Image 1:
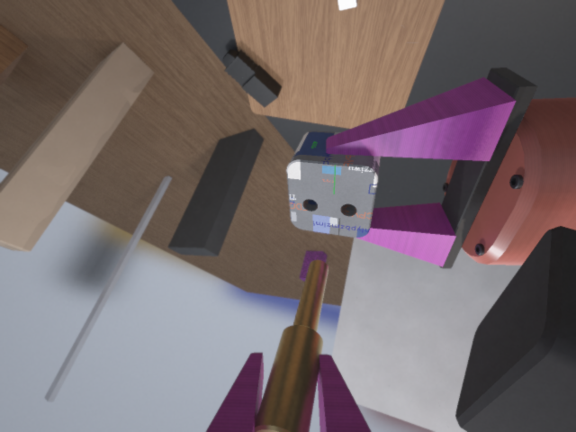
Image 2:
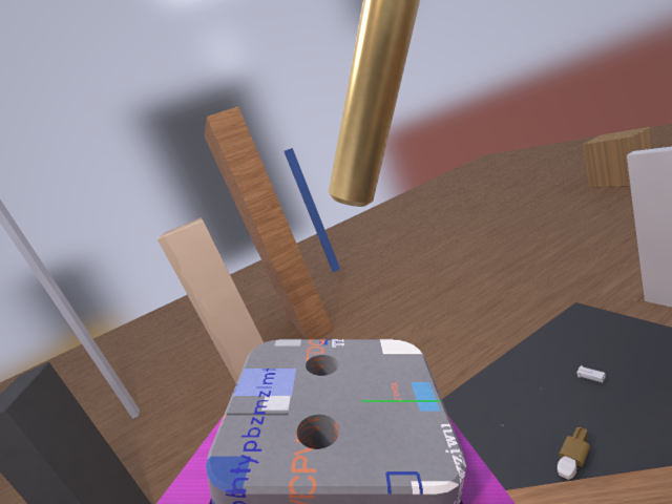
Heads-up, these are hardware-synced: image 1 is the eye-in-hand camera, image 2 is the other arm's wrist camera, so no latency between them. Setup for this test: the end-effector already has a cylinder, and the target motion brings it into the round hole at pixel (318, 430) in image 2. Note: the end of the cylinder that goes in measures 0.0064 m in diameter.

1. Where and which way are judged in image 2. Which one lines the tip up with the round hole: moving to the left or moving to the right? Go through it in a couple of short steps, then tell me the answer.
Tip at [349, 201], round hole at [318, 430]
Gap along the axis ≈ 35.9 mm
Pushed straight in, it lands at [347, 406]
Its miss has a component of 29.1 px to the right
Scale that way ≈ 5.98 px/mm
Offset = 29.1 / 5.98 = 4.9 mm
=> Left
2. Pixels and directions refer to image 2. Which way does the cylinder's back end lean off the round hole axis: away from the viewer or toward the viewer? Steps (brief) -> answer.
If it were straight, the cylinder would be seen about 80° from end-on
It's seen about 77° from end-on
Its back end leans 80 - 77 = 3° toward the viewer, so its tip points away from the viewer
=> Toward
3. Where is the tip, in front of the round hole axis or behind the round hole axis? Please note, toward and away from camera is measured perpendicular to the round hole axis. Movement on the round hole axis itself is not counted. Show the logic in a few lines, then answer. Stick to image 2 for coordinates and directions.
Image 2: tip at [349, 201], round hole at [318, 430]
Image 1: tip at [319, 266], round hole at [348, 210]
Let g be the gap along the axis, d the offset away from image 2's camera, and s the offset to the right in image 2
s ≈ 4.9 mm
In image 2 it looks 28.4 mm out along the axis: 0.69 g + 0.72 d - 0.04 s = 28.4
In image 1 it looks -5.6 mm across the axis (right is positive): -1.0 d - 0.1 s = -5.6
Solving: g = 36.1 mm, d = 5.1 mm
=> Behind
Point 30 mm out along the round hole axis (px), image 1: [337, 264]
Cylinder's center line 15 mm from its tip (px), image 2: [373, 85]
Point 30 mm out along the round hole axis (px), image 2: [314, 253]
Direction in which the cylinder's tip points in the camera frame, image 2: [-0.19, 0.91, 0.36]
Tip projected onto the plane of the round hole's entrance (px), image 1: [336, 199]
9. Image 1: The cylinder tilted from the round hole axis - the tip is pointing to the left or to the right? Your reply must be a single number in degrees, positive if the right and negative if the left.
-2
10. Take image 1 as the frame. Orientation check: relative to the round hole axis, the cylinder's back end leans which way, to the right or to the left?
Right
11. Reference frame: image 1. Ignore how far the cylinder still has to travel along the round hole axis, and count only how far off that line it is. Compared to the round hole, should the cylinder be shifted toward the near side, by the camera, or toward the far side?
Toward the far side, 4.1 mm.
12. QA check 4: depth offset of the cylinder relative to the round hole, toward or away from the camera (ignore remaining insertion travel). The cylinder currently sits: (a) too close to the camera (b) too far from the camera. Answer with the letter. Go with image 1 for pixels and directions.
a
